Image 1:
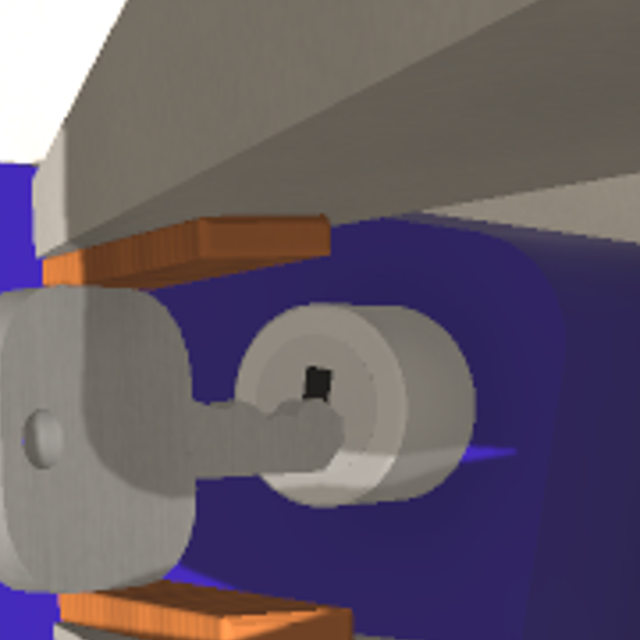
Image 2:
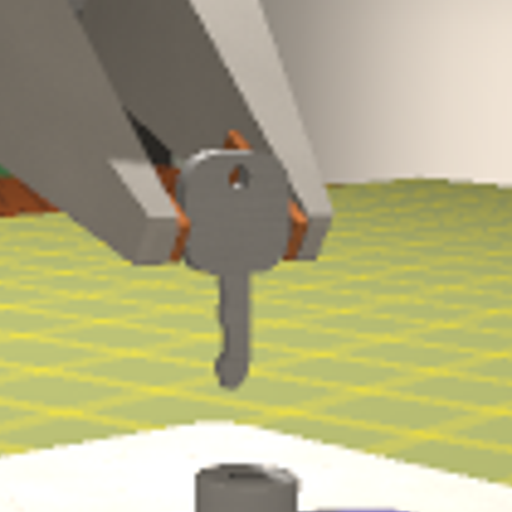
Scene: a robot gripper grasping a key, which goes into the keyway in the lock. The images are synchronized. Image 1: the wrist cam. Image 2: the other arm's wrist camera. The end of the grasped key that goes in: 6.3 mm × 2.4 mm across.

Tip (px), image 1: (330, 430)
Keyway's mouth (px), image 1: (314, 405)
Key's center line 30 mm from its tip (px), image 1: (82, 437)
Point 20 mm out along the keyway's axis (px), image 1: (171, 409)
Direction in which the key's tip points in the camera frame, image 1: [0.72, 0.03, 0.70]
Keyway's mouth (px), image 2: (247, 474)
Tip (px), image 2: (229, 388)
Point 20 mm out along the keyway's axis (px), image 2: (251, 358)
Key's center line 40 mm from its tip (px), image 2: (235, 152)
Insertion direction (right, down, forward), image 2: [-0.05, 0.96, 0.28]
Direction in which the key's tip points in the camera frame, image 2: [-0.04, 0.96, 0.28]
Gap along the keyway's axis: 12.9 mm
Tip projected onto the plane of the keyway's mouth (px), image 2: (227, 461)
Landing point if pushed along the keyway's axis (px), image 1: (418, 425)
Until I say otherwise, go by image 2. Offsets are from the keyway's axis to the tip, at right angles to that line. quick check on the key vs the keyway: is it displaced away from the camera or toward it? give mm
away from the camera, 9.5 mm
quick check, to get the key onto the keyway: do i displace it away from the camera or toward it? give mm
toward the camera, 9.5 mm
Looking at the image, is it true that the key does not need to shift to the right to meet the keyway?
No
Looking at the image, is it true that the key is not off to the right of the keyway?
Yes
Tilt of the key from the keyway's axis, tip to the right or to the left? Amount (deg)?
0°
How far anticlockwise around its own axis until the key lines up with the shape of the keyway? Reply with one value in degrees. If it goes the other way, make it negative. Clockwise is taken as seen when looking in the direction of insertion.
-13
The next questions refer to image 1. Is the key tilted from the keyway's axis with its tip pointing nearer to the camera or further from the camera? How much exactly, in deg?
0°
